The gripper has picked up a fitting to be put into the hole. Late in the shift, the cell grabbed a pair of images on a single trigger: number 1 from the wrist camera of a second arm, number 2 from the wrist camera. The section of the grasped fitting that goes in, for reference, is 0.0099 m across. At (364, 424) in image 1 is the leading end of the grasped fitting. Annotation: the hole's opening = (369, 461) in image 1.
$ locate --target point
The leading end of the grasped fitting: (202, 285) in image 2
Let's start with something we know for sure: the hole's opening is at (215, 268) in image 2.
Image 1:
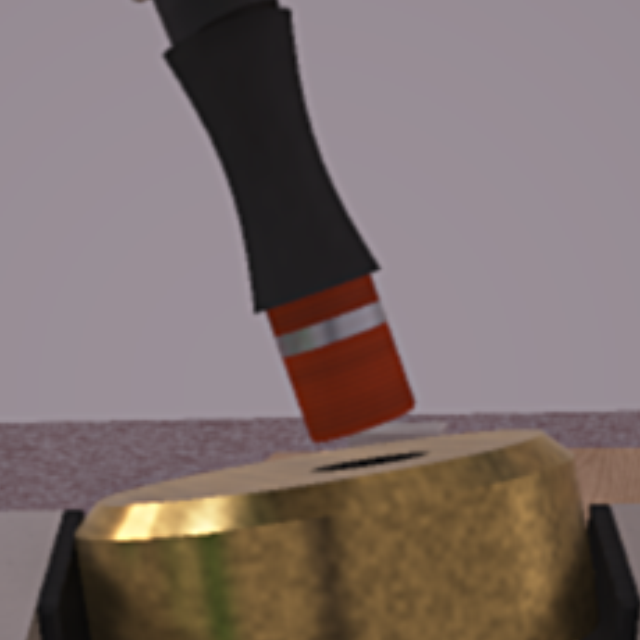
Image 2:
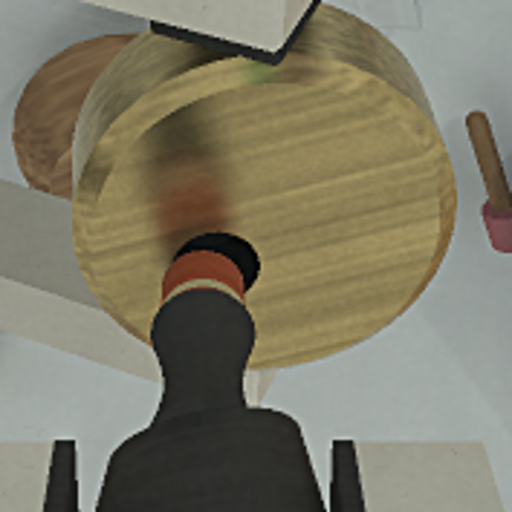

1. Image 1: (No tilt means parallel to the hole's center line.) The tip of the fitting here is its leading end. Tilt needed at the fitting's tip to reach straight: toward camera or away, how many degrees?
Toward, 4°

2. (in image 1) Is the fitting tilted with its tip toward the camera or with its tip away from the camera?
It's tilted 4° with its tip away from the camera.

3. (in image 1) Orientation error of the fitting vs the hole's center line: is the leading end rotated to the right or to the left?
right

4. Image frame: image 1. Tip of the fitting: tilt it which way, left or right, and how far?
10° to the left

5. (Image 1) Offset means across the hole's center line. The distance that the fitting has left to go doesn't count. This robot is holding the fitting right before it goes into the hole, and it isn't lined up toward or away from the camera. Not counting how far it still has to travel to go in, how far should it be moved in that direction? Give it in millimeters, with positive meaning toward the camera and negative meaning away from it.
-1.8 mm

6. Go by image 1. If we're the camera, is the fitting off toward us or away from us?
toward us

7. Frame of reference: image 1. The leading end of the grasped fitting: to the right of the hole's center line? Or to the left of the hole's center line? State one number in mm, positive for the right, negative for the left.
0.0
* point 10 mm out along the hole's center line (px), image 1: (352, 352)
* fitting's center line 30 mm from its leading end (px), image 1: (250, 101)
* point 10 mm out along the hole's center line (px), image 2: (221, 318)
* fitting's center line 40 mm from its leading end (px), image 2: (203, 470)
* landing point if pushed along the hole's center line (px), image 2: (201, 268)
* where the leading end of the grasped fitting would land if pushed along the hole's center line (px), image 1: (370, 463)

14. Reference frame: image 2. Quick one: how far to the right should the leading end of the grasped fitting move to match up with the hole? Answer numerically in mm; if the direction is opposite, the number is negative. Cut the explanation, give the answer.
1.8

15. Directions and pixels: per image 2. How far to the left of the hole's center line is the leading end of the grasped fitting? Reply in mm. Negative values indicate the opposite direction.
1.8
